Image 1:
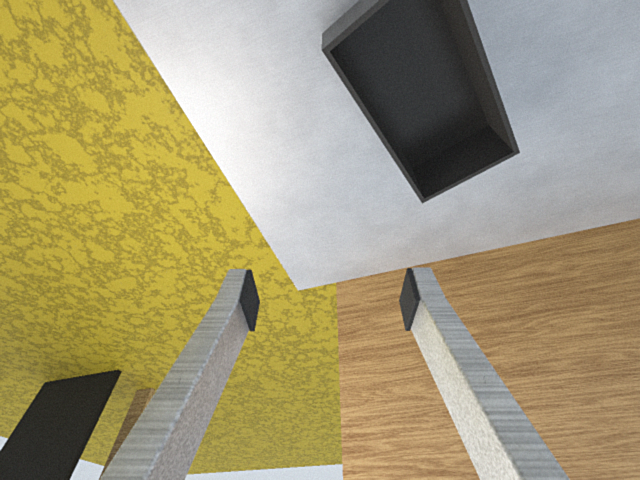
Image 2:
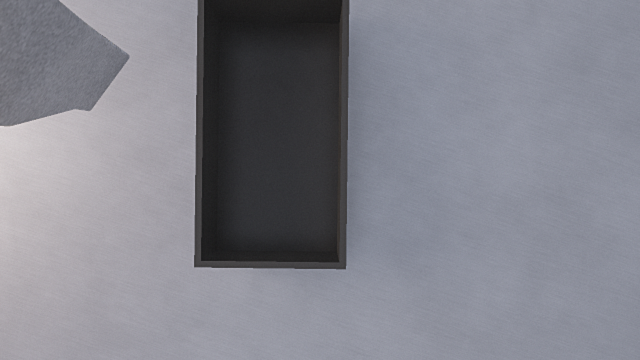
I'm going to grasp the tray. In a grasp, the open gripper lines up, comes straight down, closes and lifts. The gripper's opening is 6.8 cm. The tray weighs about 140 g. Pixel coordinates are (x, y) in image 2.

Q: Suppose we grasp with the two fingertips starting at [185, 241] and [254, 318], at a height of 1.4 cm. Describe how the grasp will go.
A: It slips out as the fingers close.
